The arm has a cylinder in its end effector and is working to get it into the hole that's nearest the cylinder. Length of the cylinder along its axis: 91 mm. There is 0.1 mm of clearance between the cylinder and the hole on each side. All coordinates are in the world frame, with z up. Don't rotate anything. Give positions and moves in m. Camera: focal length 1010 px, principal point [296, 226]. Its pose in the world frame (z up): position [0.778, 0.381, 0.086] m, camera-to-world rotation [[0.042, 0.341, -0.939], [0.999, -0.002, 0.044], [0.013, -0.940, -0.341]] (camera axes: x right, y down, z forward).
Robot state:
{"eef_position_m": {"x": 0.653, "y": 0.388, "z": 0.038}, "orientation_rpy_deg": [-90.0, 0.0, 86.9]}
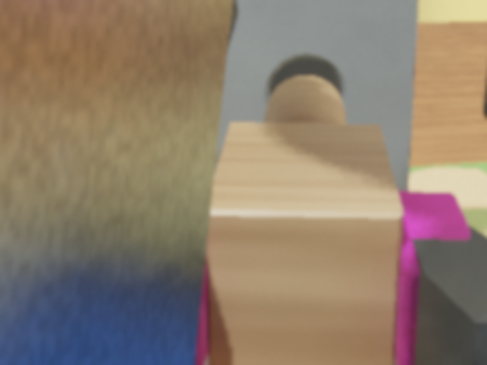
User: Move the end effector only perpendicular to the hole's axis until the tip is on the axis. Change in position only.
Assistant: {"x": 0.000, "y": 0.000, "z": 0.000}
